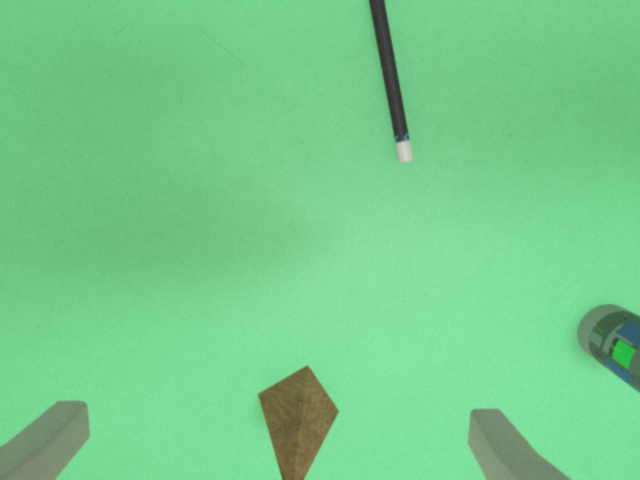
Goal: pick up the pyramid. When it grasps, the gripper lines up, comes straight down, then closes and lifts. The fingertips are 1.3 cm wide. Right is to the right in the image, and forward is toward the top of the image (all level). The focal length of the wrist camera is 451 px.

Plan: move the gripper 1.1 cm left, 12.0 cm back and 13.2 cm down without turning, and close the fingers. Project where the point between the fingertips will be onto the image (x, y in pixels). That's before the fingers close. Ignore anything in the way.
[284, 472]

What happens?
It slips out as the fingers close.

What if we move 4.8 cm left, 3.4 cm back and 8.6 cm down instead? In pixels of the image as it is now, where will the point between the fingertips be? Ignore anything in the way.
[197, 381]

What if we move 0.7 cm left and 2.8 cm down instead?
[266, 376]

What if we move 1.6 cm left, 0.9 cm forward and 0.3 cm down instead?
[224, 391]

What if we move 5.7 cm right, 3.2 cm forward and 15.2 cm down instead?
[395, 226]
